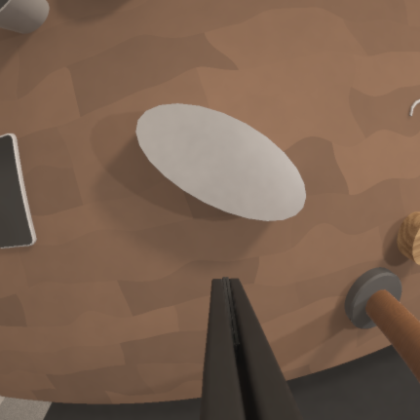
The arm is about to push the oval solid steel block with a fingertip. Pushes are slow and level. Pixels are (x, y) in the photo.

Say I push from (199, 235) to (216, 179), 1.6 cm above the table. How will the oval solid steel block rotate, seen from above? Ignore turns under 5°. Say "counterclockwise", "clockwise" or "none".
none
